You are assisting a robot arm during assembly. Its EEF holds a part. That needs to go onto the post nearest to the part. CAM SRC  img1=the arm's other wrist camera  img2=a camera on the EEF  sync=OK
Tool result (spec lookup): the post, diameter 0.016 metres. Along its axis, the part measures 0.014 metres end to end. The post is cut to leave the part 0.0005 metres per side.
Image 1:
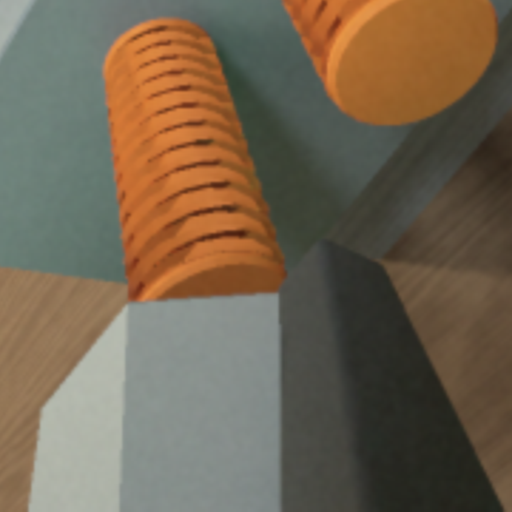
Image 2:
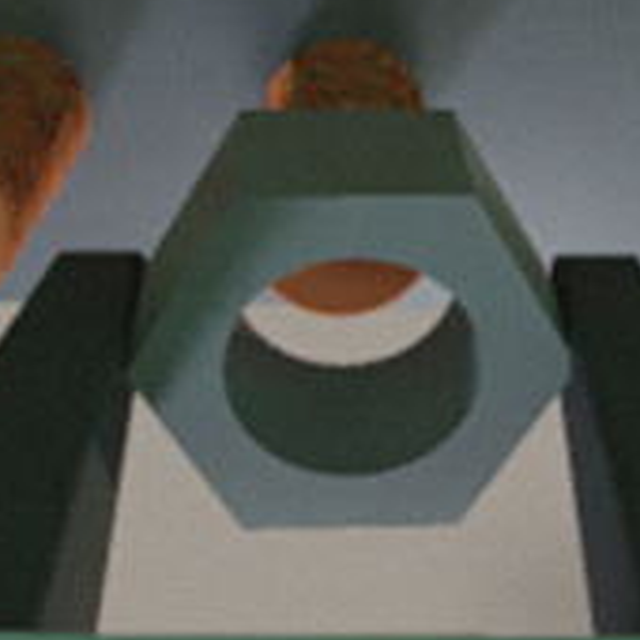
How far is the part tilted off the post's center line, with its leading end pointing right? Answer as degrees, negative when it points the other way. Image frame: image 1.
9
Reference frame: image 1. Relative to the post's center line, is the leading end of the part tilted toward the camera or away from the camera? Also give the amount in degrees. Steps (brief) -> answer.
If it were straight, the part would be seen about 66° from end-on
It's seen about 63° from end-on
Its rear end leans 66 - 63 = 3° toward the camera, so its leading end points away from the camera
Answer: Away, 3°
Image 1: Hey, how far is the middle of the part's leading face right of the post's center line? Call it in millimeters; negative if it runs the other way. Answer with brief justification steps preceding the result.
Leading end at (217, 390), post at (214, 315)
Gap along the axis ≈ 5.8 mm
Pushed straight on, it lands at (203, 318)
Its miss has a component of 11.9 px left
Scale that way ≈ 10.86 px/mm
Offset = 11.9 / 10.86 = 1.1 mm
Answer: -1.1
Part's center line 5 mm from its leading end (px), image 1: (223, 465)
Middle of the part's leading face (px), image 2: (344, 267)
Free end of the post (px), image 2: (339, 227)
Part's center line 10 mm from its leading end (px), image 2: (350, 341)
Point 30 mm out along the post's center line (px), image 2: (331, 403)
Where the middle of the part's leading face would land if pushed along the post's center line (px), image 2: (345, 239)
